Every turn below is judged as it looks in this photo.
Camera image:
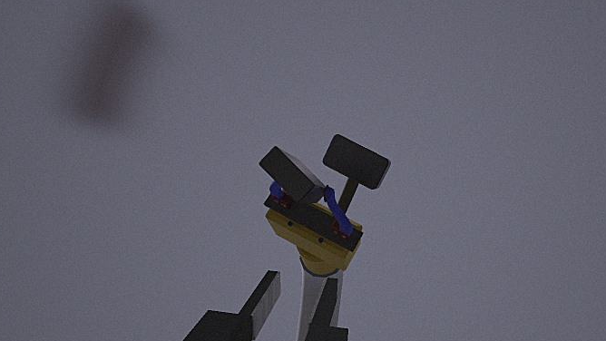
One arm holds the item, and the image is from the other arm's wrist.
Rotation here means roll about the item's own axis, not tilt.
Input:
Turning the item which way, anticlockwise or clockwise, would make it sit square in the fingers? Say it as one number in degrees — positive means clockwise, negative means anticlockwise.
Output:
-18.3
